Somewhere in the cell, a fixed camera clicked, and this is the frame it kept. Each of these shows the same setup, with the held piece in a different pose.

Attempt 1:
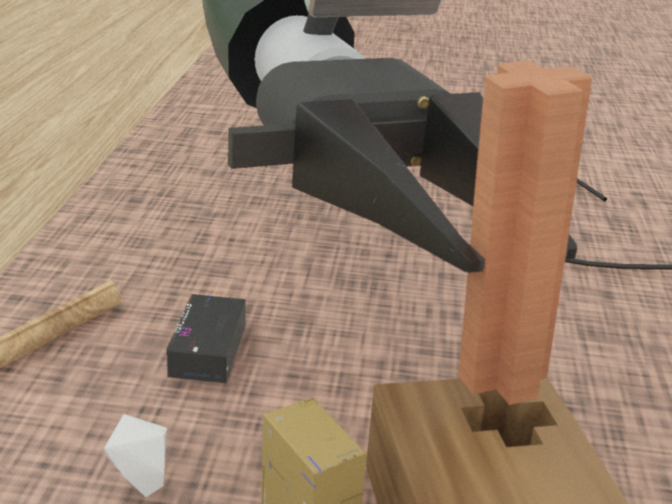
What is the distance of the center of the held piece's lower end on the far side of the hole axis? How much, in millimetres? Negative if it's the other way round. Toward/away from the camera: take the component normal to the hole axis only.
4.2
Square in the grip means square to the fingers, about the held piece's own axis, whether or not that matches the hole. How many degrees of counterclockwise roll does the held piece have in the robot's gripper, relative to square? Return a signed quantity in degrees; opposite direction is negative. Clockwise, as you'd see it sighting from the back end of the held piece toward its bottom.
-2
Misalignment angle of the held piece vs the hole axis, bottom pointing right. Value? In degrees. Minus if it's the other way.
3
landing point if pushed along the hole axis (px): (497, 406)

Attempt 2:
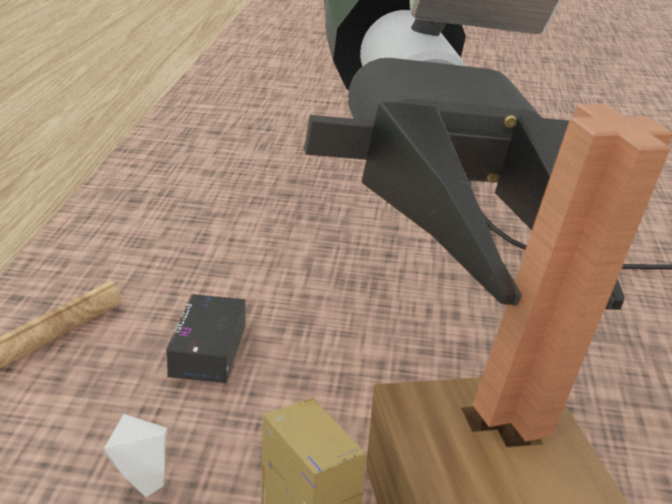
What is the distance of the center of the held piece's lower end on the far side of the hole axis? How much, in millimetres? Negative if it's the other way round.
-1.5
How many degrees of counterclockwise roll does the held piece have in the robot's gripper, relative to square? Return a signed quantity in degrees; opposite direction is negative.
13
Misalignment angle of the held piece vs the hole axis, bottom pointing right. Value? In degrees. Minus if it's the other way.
-7
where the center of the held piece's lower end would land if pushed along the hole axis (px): (513, 420)

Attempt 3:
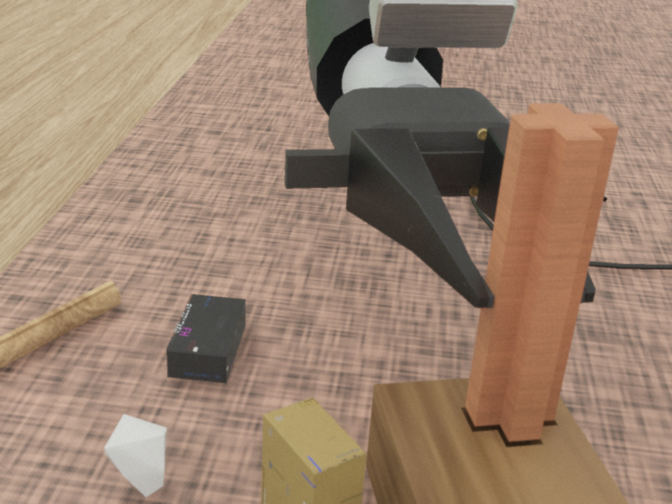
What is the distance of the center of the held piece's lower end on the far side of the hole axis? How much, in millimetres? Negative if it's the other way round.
0.0
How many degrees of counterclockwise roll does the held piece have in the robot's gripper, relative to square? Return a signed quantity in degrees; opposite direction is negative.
0
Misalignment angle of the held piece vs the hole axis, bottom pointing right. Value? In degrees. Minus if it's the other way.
0
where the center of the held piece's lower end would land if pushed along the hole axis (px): (508, 416)

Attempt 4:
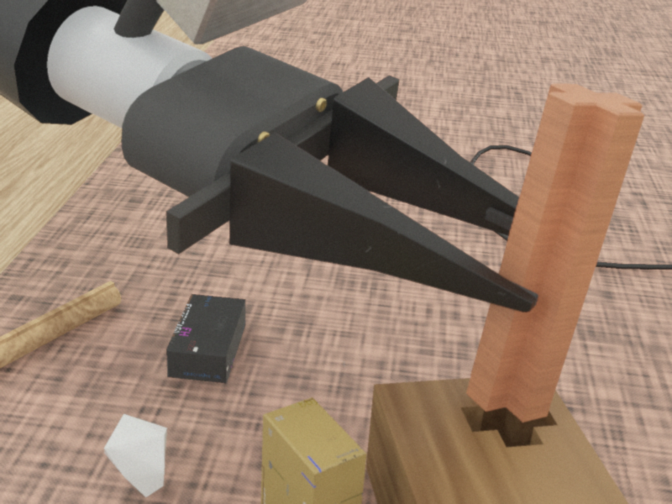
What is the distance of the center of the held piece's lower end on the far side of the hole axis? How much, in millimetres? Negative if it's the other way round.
3.6
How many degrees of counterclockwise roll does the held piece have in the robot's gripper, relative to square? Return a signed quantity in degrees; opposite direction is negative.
-25
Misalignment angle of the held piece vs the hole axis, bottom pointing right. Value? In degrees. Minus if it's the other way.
-5
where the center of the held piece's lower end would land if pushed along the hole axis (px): (505, 408)

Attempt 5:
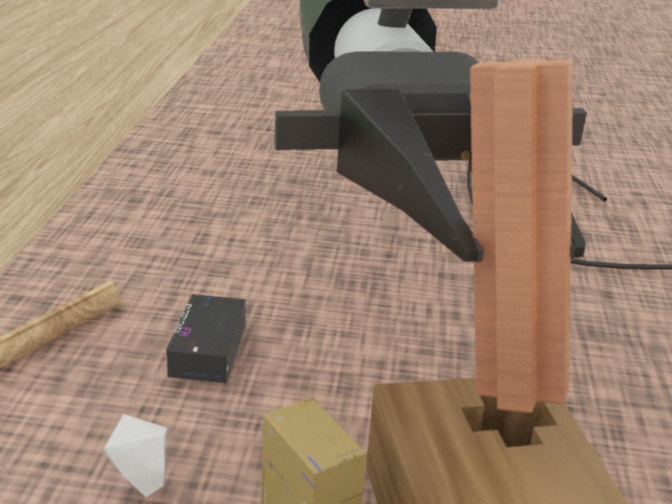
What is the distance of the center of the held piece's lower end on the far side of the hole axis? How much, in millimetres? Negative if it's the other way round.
-6.6
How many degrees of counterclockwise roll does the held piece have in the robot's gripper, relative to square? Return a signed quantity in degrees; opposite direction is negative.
-32
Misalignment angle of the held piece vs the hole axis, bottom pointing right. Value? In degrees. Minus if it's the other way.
10
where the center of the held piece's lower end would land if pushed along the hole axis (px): (515, 429)

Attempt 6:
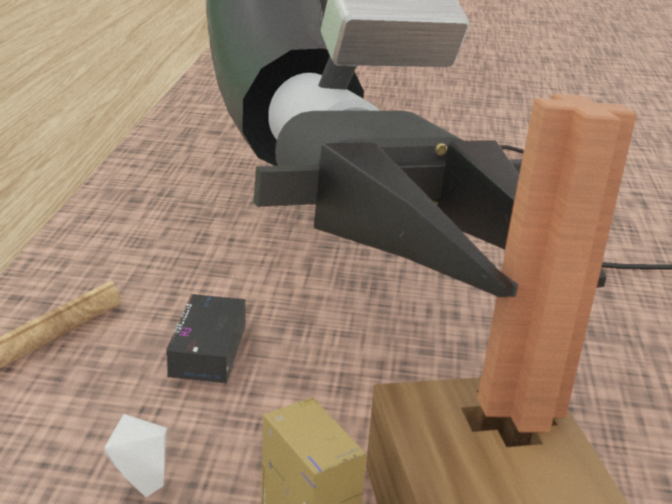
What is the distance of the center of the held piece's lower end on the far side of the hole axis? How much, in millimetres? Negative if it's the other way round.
2.7
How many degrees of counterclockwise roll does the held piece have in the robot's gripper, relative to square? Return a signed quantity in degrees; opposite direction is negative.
-17
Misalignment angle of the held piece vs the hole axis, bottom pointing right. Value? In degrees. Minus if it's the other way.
-1
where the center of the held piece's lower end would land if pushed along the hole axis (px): (520, 413)

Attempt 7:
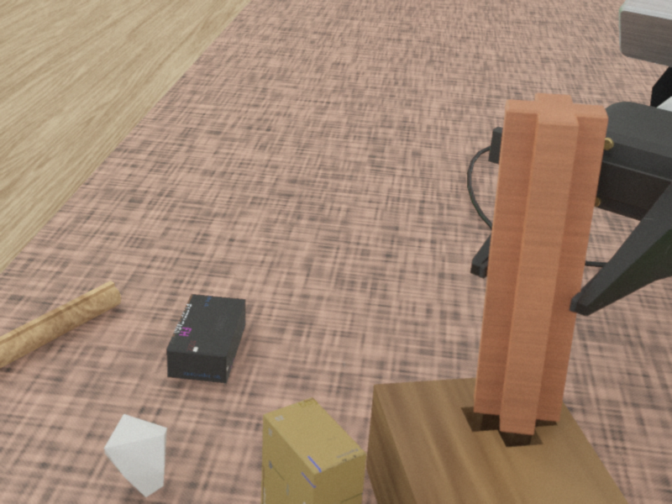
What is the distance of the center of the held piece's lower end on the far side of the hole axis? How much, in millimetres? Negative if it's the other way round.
1.0
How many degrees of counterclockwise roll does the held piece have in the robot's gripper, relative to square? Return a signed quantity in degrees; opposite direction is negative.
27
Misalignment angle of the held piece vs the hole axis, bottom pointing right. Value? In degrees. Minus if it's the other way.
3
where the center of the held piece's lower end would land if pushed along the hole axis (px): (514, 415)

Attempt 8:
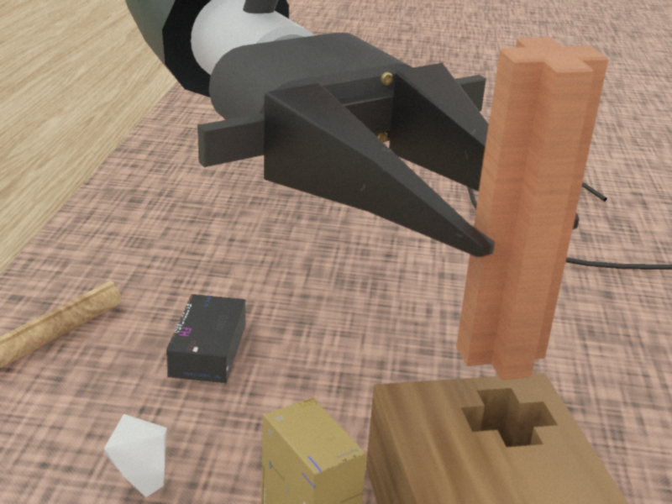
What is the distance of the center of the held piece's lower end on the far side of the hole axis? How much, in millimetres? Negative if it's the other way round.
9.0
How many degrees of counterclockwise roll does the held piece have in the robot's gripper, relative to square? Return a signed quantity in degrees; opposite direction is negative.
-19
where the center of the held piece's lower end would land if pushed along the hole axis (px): (492, 397)
